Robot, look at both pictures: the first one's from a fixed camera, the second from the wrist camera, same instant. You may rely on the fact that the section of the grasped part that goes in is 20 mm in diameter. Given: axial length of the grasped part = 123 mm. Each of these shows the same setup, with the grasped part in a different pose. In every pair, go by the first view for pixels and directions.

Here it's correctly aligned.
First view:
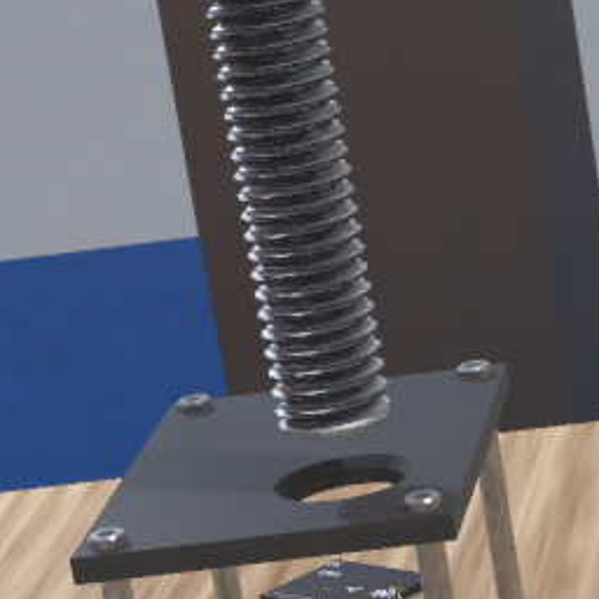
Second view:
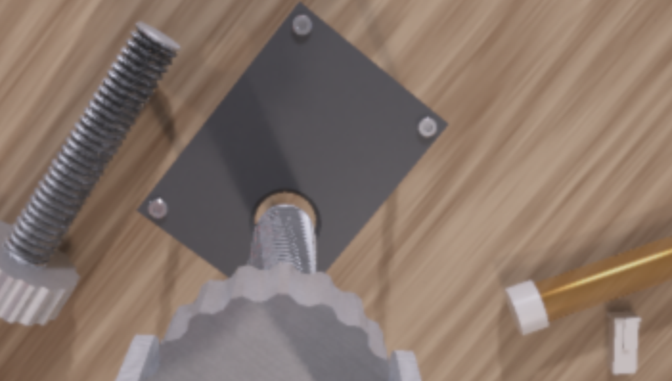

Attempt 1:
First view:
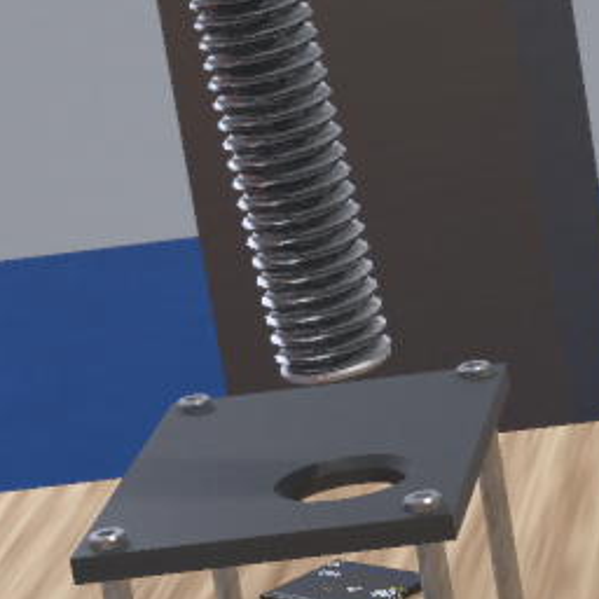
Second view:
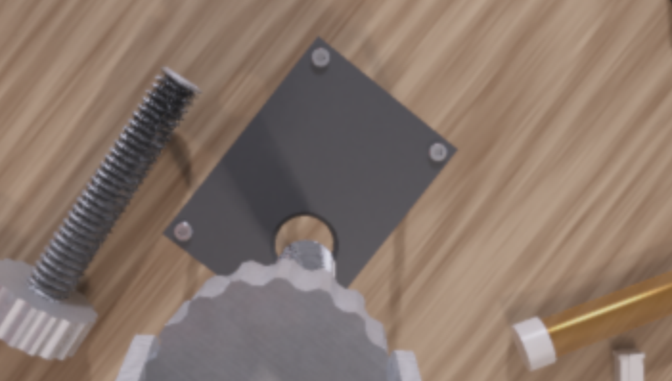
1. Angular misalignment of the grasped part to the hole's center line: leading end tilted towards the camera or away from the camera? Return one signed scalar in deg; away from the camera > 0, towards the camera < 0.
+3
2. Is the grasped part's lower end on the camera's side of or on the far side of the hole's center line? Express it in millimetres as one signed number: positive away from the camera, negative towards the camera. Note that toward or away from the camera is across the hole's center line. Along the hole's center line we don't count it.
-3.3
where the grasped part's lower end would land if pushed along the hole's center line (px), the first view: (356, 480)
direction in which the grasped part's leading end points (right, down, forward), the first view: [0.19, 0.94, 0.29]
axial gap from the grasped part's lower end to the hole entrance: 21.1 mm

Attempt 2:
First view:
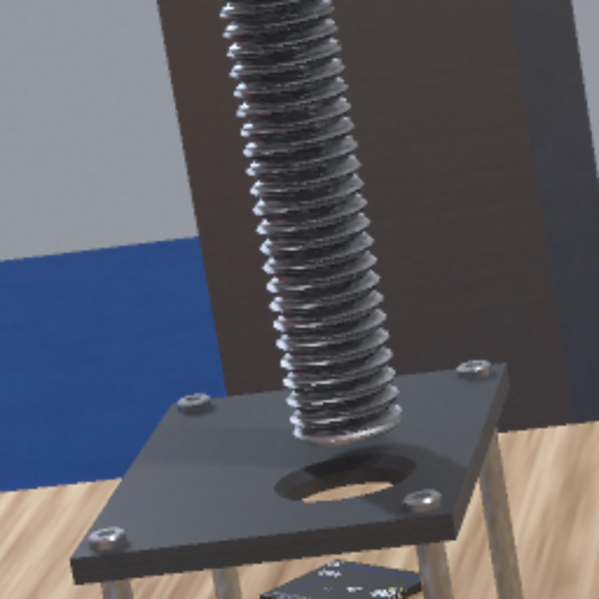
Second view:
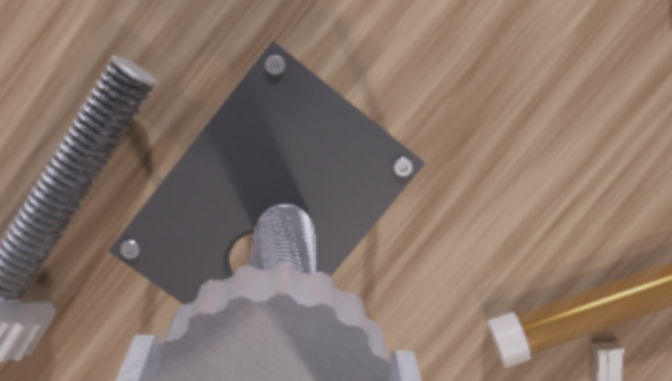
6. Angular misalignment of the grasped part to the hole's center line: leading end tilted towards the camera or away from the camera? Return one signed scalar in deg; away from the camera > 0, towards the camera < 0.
0
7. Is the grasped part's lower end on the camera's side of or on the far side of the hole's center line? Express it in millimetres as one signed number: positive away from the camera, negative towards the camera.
+15.1
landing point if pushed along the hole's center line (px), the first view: (352, 451)
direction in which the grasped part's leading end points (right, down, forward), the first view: [0.13, 0.96, 0.24]
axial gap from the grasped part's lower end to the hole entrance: 4.1 mm

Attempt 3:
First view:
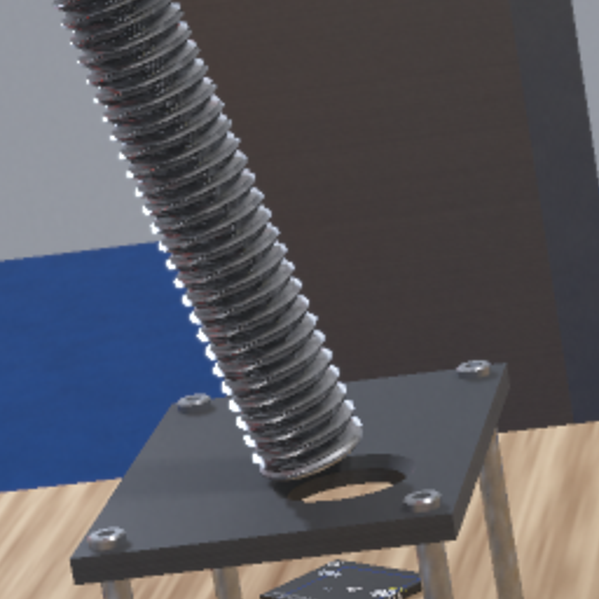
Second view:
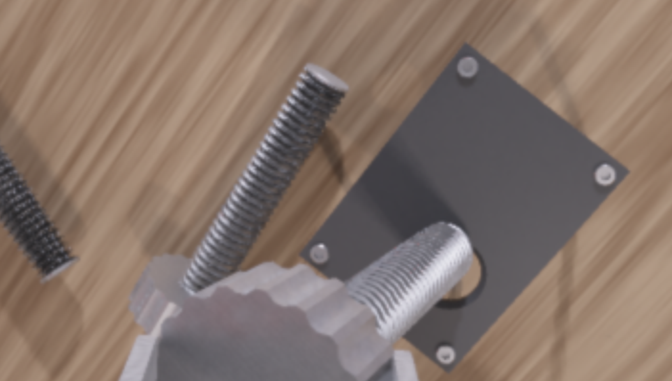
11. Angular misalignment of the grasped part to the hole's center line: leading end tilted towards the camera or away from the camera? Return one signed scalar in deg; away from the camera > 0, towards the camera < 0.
+5
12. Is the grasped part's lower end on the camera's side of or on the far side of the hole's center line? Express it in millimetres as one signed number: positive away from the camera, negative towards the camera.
+7.1
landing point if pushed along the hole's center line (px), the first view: (315, 470)
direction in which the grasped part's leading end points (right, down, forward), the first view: [0.33, 0.88, 0.34]
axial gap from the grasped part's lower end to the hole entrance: 3.1 mm

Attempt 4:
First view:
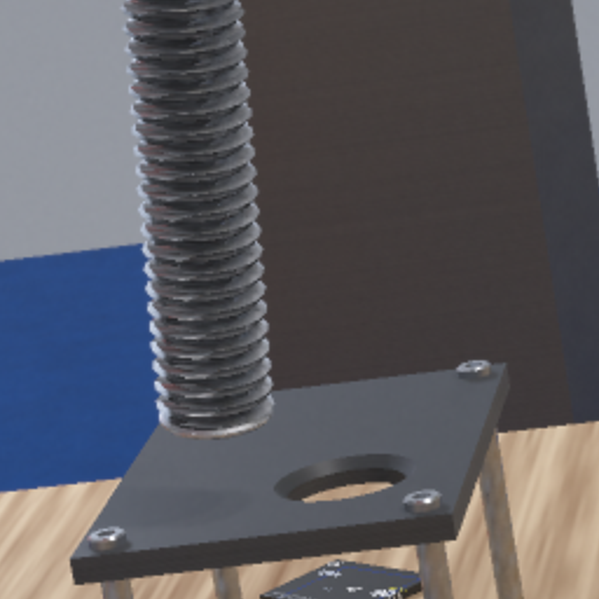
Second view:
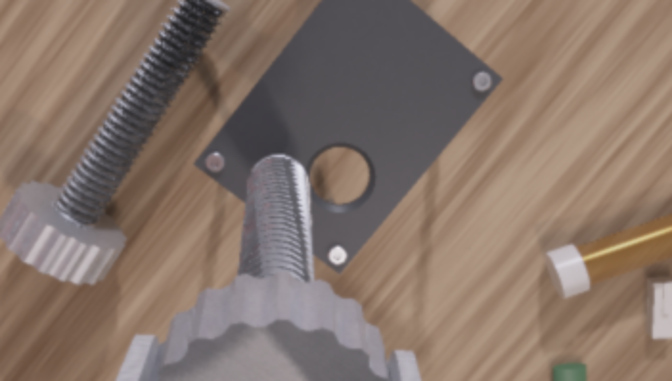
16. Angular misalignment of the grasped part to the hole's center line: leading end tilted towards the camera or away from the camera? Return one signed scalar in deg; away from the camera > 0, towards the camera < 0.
+8
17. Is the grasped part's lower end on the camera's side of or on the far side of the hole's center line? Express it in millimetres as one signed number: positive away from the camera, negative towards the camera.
-7.2
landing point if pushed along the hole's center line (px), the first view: (232, 509)
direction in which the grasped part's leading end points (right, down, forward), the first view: [0.02, 0.93, 0.36]
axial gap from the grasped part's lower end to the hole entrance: 16.5 mm

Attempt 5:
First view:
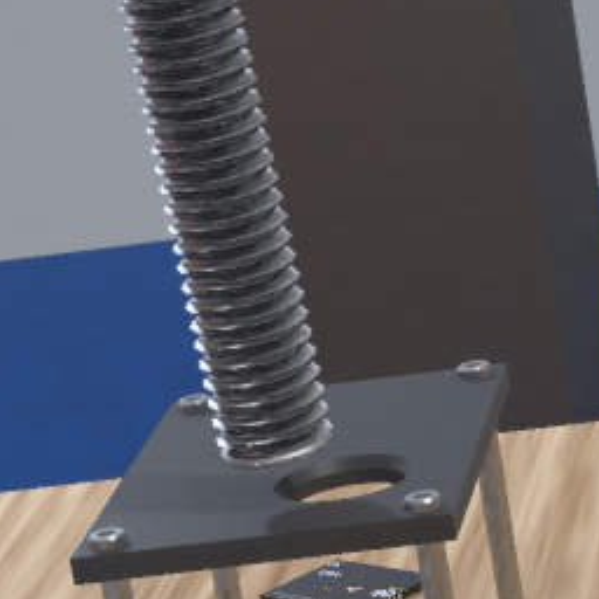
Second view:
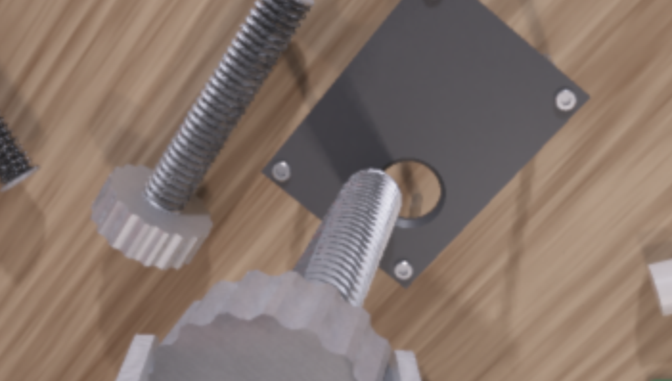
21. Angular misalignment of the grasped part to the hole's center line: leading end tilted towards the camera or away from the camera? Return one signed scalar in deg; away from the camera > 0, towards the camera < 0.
+3
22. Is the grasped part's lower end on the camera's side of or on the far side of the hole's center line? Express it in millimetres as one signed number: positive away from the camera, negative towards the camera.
-4.0
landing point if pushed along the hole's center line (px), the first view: (285, 494)
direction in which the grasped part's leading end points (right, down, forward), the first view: [0.16, 0.94, 0.29]
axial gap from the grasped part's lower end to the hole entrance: 8.3 mm
